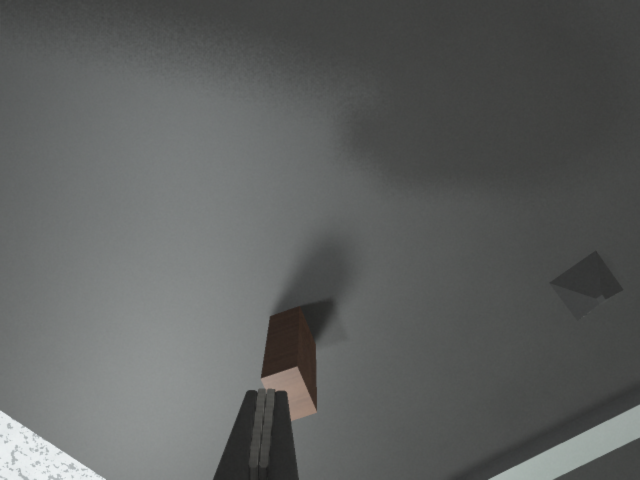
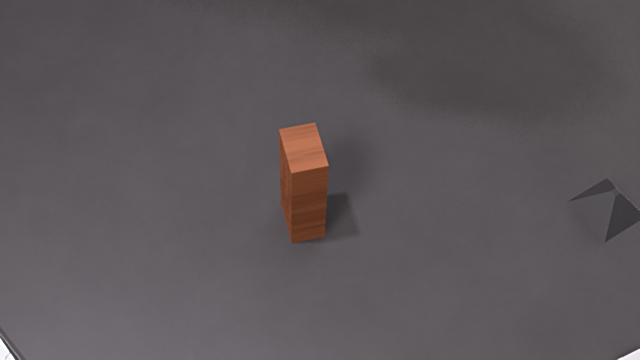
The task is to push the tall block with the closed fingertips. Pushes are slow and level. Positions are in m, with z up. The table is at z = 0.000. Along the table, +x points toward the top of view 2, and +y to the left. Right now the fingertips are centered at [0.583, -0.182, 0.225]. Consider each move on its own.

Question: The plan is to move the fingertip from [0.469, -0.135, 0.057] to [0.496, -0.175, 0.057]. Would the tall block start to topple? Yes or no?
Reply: Yes

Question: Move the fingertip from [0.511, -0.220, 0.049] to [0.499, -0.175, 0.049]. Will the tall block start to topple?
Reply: Yes
